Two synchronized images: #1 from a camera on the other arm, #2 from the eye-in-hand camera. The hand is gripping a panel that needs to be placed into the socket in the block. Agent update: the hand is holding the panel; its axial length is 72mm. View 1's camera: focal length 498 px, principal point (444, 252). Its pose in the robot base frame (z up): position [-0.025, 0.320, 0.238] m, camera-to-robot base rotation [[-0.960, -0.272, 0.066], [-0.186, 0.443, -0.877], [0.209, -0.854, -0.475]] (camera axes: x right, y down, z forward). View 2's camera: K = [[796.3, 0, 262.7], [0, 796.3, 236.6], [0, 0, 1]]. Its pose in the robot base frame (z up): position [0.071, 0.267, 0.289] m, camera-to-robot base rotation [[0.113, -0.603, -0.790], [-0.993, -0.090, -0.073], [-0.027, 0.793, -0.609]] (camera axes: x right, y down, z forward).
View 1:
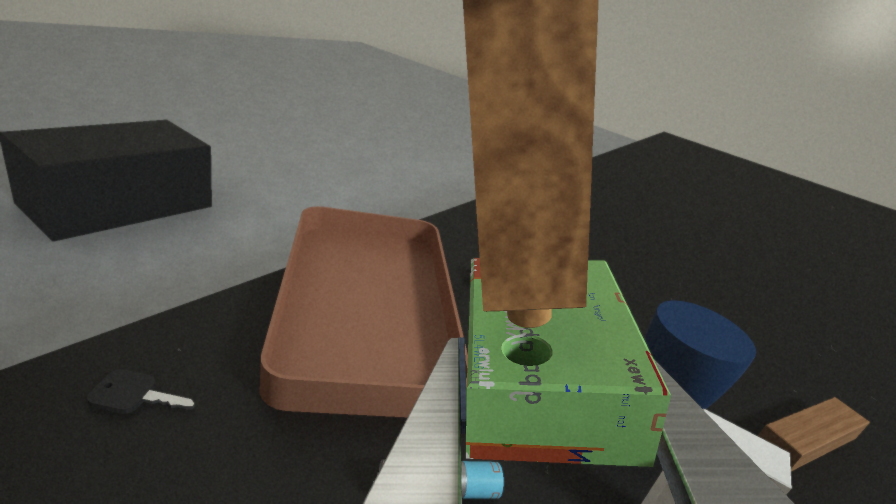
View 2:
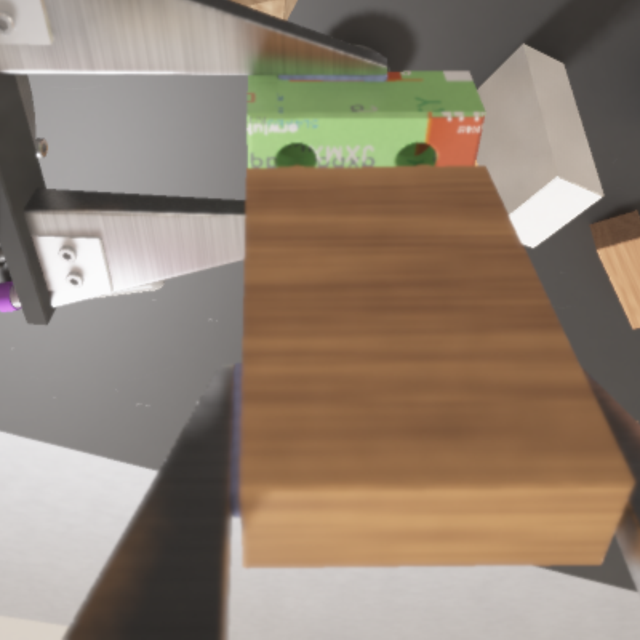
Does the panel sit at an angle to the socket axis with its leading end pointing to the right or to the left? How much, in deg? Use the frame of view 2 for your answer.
Left, 1°
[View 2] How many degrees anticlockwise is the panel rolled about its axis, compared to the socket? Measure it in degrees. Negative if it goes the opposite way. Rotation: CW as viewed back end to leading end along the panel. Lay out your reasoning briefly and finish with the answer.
Across its leading end, its midline runs from (277, 181) to (439, 179)
Matched to the socket, that would run from (277, 181) to (439, 179)
So it's rolled about 0°
Final answer: 0
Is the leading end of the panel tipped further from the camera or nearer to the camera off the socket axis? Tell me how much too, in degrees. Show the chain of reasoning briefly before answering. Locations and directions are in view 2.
If it were straight, the panel would be seen about 36° from end-on
It's seen about 32° from end-on
Its back end leans 36 - 32 = 4° nearer to the camera, so its leading end points further from the camera
Final answer: Further, 4°
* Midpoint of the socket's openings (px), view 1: (521, 312)
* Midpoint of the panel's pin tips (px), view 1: (523, 283)
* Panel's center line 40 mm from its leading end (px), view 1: (518, 46)
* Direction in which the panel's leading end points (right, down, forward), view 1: [0.09, 0.90, 0.43]
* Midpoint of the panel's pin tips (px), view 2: (358, 180)
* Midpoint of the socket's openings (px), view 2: (356, 160)
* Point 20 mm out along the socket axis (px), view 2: (367, 228)
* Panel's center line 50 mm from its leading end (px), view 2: (399, 381)
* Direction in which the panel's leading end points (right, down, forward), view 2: [-0.01, -0.57, 0.82]
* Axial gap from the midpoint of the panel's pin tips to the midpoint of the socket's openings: 6.4 mm
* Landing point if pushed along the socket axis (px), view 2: (355, 160)
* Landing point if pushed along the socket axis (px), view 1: (521, 312)
